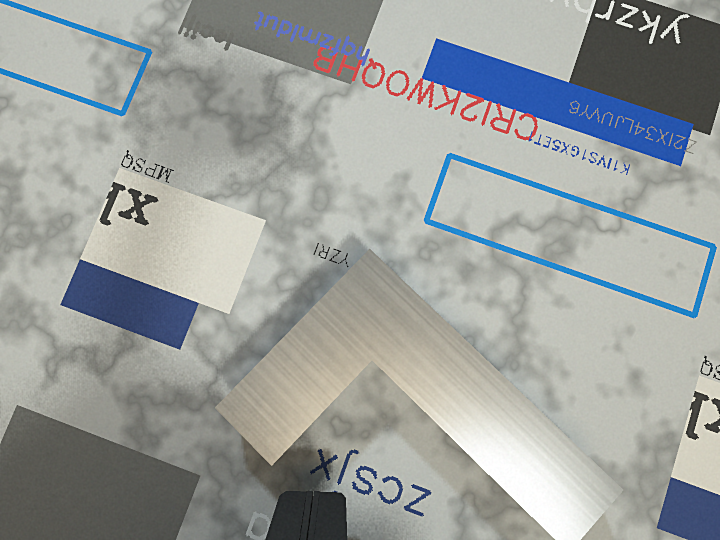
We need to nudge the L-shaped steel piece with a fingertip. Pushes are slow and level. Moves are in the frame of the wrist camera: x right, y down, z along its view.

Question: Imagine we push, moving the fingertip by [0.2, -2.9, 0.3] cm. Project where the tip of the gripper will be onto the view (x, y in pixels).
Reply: [325, 363]

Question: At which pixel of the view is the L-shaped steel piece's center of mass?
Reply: [411, 387]

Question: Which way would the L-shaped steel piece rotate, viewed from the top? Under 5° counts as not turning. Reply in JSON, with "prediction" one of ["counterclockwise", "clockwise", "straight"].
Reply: {"prediction": "clockwise"}
